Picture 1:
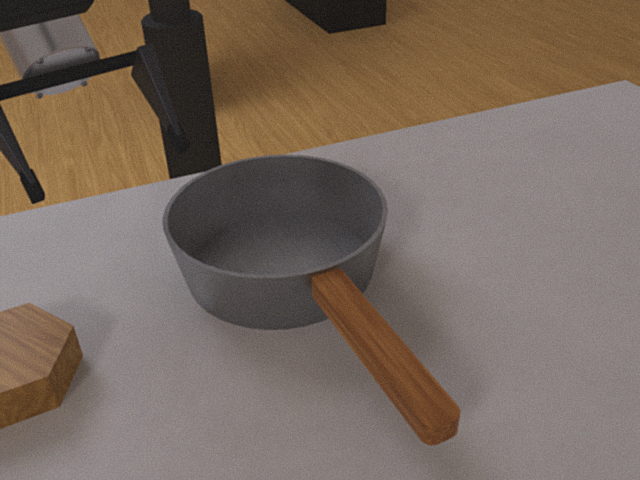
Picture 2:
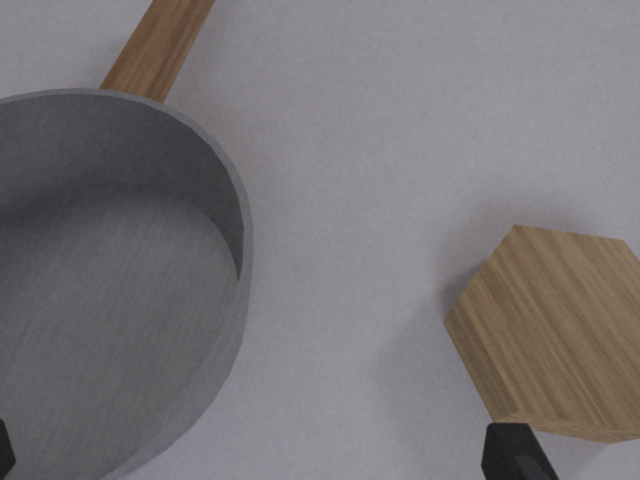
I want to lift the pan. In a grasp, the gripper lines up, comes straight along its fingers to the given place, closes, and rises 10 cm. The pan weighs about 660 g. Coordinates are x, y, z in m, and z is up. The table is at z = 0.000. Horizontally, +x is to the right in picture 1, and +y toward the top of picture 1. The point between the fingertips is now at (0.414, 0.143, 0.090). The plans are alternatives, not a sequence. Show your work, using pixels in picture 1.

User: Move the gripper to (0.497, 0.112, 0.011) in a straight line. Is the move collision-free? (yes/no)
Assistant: Path of the gripper's tip: (115, 172) to (241, 285)
Height above the table: 0.090 m to 0.011 m
After 0.107 m, the body of the gripper hits the pan at (185, 184).
Answer: no

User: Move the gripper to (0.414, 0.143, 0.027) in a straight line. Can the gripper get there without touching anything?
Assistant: Path of the gripper's tip: (115, 172) to (132, 245)
Height above the table: 0.090 m to 0.027 m
After 0.033 m, a finger hits the pan at (183, 189).
Answer: No.
